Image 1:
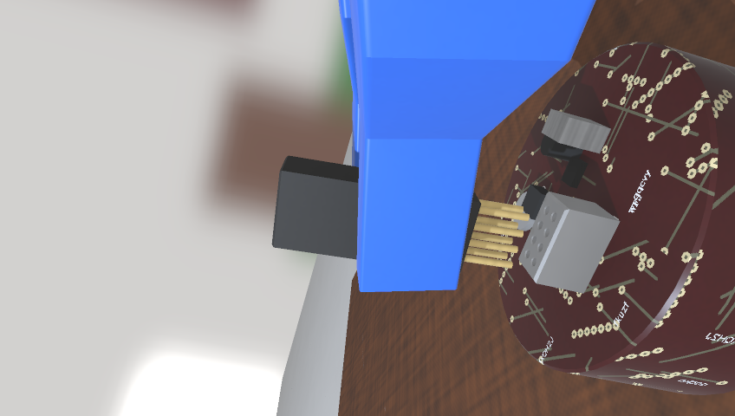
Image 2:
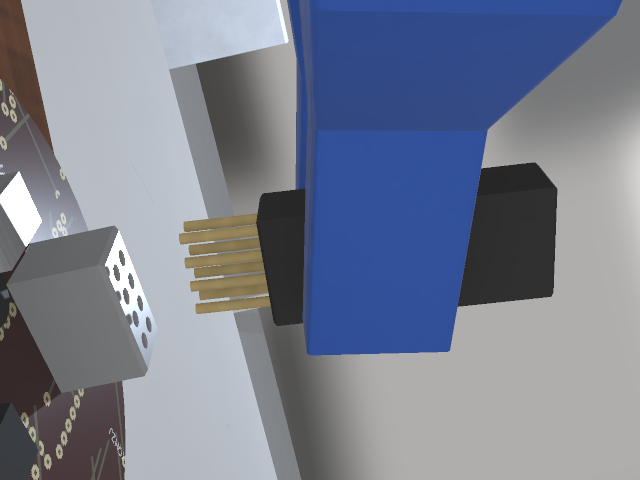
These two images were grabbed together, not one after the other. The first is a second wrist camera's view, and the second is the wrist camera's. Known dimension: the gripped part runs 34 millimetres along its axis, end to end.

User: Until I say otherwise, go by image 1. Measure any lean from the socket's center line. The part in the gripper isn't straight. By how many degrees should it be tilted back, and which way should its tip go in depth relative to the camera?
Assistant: 4°, tip away from the camera

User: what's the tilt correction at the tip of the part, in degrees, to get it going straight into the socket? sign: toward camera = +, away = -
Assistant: -4°

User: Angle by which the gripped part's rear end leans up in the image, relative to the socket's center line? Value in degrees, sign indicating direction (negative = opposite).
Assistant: -4

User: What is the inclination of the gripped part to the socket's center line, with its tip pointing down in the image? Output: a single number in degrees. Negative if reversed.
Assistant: -4

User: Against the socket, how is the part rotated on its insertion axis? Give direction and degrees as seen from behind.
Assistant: Clockwise 3°

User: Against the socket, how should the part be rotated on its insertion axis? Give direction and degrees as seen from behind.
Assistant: Anticlockwise 3°

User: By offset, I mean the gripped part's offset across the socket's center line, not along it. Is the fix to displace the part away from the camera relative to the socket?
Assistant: Yes

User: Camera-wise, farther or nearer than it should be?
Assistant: Nearer

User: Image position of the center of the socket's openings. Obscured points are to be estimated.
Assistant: [540, 236]

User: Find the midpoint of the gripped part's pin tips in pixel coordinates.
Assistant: [516, 237]

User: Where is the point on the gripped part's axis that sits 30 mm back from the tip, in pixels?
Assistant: [306, 205]

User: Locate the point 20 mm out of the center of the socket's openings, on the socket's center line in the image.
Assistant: [413, 207]

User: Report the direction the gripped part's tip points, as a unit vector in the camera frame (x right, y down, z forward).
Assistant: [0.98, 0.15, 0.09]

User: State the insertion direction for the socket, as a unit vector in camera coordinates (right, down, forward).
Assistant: [0.96, 0.21, 0.16]

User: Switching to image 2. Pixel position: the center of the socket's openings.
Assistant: [133, 299]

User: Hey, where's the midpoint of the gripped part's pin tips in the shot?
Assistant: [190, 268]

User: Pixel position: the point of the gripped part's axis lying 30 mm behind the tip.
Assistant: [505, 233]

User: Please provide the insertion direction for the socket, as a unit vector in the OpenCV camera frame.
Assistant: [-0.98, 0.20, 0.05]

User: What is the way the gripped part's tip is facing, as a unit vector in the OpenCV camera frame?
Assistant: [-0.99, 0.11, 0.04]

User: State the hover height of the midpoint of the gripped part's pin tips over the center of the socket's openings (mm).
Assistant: 5.1 mm

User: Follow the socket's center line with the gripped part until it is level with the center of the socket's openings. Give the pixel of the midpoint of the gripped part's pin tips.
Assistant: [138, 279]

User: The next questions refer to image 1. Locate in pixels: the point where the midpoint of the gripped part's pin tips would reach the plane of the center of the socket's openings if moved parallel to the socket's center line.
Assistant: [549, 244]
